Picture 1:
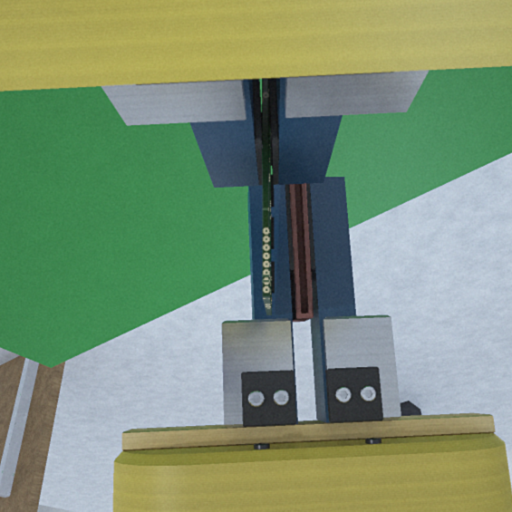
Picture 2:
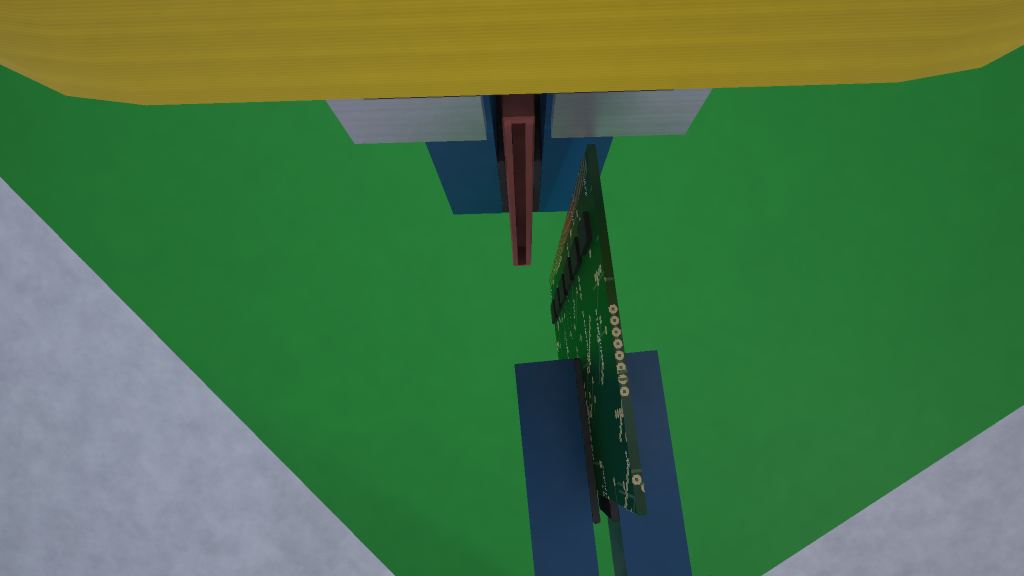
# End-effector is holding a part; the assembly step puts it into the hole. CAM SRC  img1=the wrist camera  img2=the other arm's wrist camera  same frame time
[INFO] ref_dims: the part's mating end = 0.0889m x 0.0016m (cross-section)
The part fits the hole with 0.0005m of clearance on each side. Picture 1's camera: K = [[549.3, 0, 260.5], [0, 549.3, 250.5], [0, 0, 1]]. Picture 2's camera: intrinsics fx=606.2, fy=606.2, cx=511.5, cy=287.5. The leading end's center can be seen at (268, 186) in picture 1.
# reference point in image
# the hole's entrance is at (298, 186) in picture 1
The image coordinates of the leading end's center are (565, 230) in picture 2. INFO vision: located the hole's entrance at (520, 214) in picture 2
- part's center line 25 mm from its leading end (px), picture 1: (267, 161)
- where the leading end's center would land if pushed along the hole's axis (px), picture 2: (564, 211)
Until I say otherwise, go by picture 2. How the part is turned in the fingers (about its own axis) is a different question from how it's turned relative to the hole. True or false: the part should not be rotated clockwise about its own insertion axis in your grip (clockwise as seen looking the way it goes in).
True
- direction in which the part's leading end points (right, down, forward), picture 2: [-0.09, -0.97, 0.24]
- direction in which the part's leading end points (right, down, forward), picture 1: [0.03, 0.18, 0.98]
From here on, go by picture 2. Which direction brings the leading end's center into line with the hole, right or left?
left
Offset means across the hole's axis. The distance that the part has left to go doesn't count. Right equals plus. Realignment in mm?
-11 mm
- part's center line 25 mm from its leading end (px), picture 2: (577, 329)
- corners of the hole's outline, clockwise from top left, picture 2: (511, 127), (526, 126), (526, 263), (518, 263)
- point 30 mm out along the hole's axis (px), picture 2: (523, 333)
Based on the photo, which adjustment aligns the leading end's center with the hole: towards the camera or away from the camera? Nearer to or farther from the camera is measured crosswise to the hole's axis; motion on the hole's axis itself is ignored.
away
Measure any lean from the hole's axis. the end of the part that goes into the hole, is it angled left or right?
left
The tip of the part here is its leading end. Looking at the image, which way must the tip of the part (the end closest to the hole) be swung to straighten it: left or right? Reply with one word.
right
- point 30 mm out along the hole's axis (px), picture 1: (309, 156)
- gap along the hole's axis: 5 mm
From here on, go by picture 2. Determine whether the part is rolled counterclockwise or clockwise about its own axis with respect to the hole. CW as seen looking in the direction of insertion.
clockwise
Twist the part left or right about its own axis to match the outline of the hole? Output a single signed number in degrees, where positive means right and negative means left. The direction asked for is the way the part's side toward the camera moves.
-2.1
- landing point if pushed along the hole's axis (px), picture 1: (267, 190)
